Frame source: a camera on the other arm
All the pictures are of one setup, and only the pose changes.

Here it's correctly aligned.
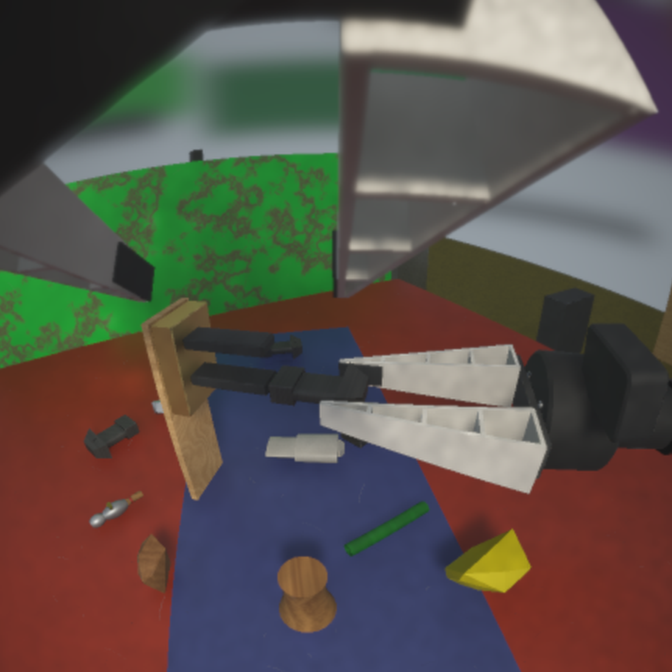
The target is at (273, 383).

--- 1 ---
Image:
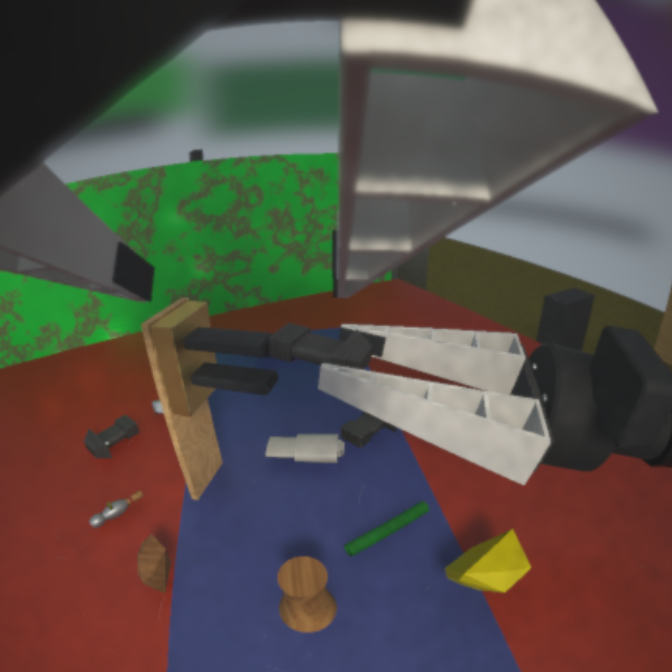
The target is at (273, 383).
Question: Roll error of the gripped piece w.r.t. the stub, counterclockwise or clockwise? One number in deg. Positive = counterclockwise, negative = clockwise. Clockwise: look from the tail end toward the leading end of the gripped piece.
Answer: -2
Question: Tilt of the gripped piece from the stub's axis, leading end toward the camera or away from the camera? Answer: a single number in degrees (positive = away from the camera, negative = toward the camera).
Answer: 5
